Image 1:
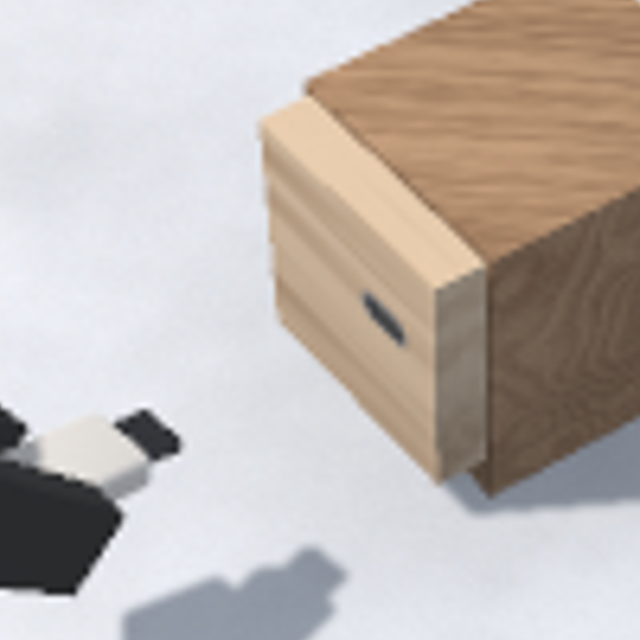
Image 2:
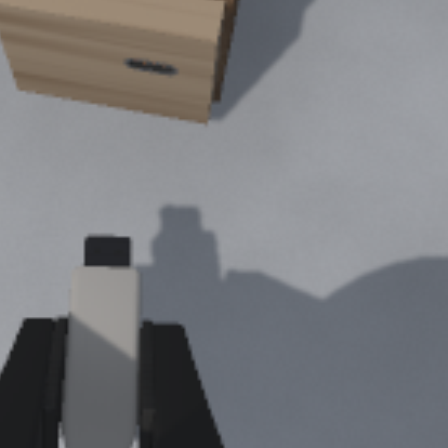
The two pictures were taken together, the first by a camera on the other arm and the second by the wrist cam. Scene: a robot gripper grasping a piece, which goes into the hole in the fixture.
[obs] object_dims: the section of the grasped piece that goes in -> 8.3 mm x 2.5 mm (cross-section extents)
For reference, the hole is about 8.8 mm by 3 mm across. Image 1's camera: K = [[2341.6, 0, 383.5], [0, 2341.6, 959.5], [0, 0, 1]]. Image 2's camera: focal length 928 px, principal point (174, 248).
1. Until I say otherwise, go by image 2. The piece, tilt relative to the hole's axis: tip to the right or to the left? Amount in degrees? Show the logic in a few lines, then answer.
Tip at (108, 238)
30 mm back along its center line: (100, 398)
If it were straight, that would be at (71, 404)
The difference has a component of 26.2 px to the right
At about 6.01 px/mm, that's 26.2 / 6.01 = 4.4 mm
Its rear end leans asin(4.4 / 30) = 8° that way, so its tip points to the left
Answer: left, 8°
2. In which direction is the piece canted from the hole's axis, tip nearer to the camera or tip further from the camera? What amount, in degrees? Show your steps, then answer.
If it were straight, the piece would be seen about 74° from end-on
It's seen about 60° from end-on
Its rear end leans 74 - 60 = 14° nearer to the camera, so its tip points further from the camera
Answer: further, 14°
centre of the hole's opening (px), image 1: (384, 319)
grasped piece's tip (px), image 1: (162, 429)
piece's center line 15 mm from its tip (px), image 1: (73, 471)
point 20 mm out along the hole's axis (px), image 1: (258, 382)
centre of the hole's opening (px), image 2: (151, 66)
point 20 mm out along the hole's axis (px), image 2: (129, 164)
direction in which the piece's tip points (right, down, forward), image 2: [0.01, -0.87, 0.49]
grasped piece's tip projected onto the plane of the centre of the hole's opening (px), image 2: (146, 67)
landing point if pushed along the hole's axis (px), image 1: (380, 318)
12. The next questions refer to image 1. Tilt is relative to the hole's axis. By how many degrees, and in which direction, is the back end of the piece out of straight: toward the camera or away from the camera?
16°, toward the camera
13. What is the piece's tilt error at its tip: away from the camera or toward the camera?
The tip is off by 16° away from the camera.
